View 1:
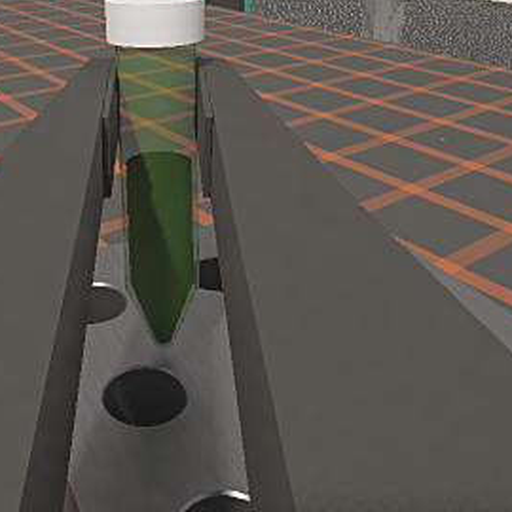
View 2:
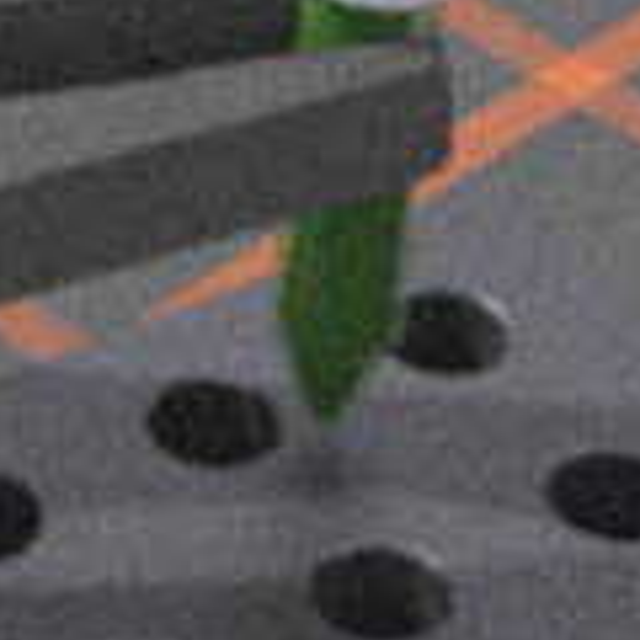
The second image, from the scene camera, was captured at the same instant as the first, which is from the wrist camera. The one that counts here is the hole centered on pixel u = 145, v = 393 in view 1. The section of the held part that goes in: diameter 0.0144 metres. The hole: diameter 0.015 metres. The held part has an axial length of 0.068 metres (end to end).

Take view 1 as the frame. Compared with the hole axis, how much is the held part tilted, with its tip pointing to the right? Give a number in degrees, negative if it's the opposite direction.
1.5
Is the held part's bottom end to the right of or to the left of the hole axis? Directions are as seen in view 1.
right
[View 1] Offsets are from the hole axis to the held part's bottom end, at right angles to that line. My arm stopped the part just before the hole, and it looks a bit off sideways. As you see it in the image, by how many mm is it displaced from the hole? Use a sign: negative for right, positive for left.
-3.5 mm
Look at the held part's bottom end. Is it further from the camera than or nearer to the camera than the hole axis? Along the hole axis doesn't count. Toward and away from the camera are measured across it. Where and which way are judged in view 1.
further
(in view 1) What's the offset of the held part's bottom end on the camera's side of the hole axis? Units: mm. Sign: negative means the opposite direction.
-11.4
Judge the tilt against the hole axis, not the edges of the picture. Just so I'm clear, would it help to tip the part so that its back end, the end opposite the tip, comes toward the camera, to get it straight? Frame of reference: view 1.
Yes
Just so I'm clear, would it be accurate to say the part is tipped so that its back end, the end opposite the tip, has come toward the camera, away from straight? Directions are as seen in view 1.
No
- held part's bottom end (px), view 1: [163, 343]
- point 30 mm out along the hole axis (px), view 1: [144, 245]
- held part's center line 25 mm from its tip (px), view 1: [160, 224]
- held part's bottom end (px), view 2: [323, 417]
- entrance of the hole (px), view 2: [213, 421]
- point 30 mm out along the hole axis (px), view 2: [227, 207]
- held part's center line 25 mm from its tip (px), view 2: [345, 234]
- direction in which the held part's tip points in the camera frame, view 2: [-0.03, 0.88, 0.48]
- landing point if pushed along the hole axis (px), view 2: [321, 434]
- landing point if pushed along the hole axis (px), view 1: [163, 353]
